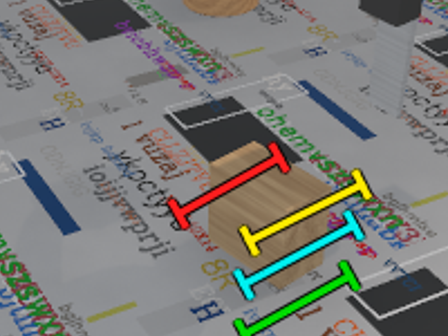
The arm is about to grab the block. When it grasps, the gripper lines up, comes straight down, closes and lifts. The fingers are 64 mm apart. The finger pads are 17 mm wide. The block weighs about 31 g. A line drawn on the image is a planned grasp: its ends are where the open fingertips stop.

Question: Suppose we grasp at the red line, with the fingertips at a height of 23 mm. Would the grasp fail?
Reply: No.
